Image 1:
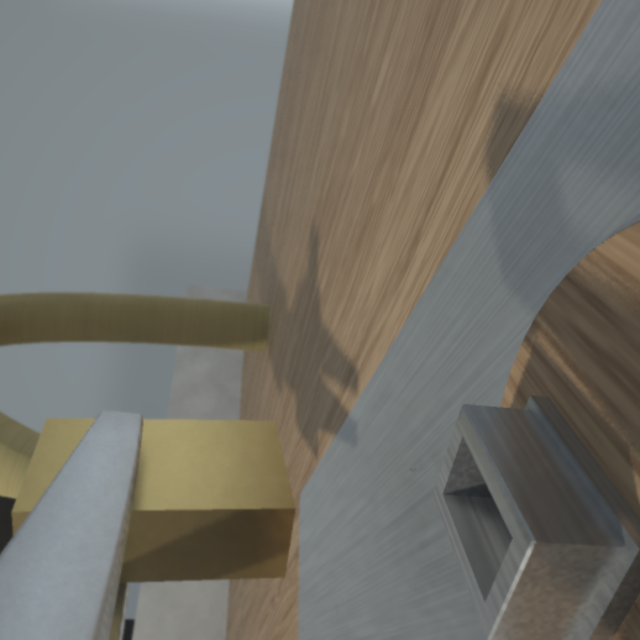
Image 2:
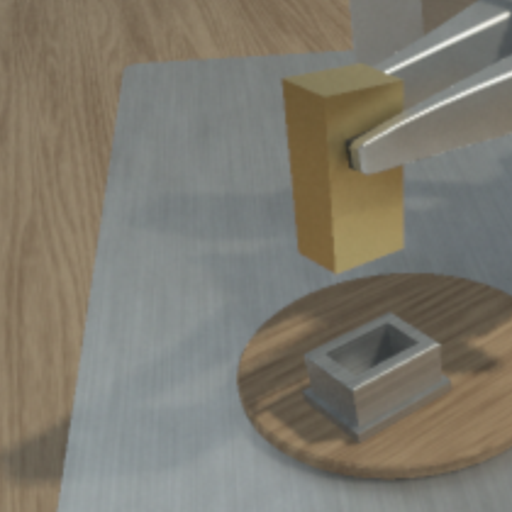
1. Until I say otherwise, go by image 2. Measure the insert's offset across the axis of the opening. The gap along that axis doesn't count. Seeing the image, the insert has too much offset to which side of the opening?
The left

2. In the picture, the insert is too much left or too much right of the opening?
Too much left

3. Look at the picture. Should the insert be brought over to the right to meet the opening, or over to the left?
right

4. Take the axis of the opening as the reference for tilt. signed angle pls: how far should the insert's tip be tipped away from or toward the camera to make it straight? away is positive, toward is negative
+2°

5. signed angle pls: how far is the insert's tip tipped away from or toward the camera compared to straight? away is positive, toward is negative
-2°

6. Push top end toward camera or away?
toward

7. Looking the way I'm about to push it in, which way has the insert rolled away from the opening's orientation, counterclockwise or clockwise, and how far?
Counterclockwise, 4°.

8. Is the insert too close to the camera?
Yes.

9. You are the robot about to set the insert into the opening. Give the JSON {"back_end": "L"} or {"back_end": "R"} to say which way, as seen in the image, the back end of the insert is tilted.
{"back_end": "R"}
